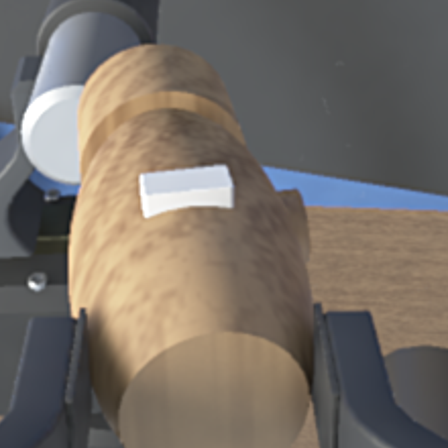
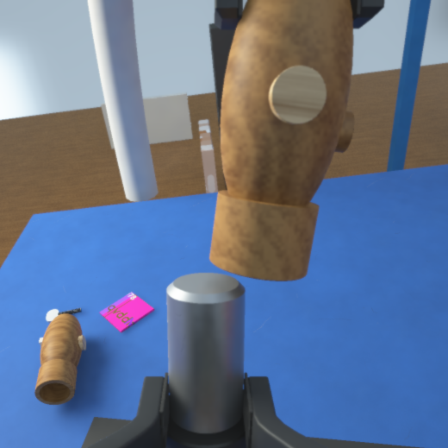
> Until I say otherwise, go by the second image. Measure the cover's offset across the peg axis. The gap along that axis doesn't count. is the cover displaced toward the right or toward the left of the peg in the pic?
toward the right

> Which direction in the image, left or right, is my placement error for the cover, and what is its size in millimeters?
Right, 16.2 mm

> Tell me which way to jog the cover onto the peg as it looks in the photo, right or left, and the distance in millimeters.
Left, 16.2 millimeters

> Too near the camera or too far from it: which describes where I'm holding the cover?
Too far from it.

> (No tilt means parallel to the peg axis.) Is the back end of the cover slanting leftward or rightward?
It slants rightward.

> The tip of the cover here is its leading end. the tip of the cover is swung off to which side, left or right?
left

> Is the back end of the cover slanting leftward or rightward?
It slants rightward.
